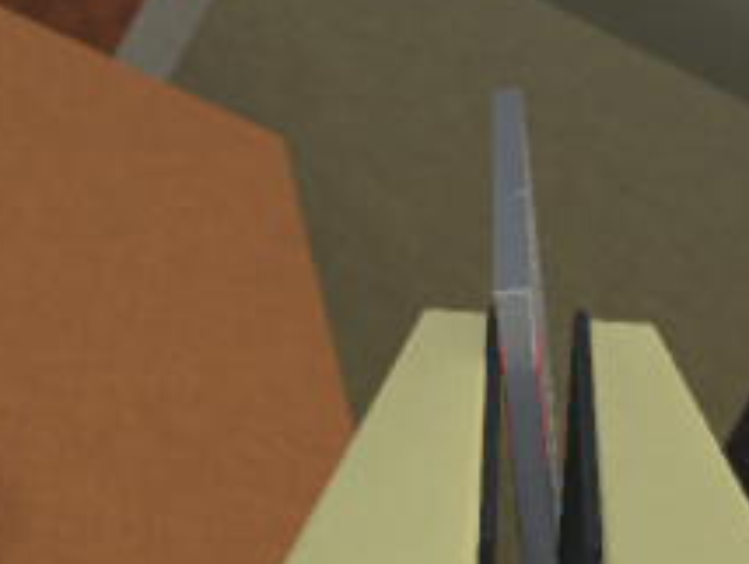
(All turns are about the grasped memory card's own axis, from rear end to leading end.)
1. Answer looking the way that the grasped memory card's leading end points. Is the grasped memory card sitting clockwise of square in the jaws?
no
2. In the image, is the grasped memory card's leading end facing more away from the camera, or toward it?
away
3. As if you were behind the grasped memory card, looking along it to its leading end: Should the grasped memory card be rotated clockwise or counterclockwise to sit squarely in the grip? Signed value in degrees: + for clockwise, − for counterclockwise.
9.0
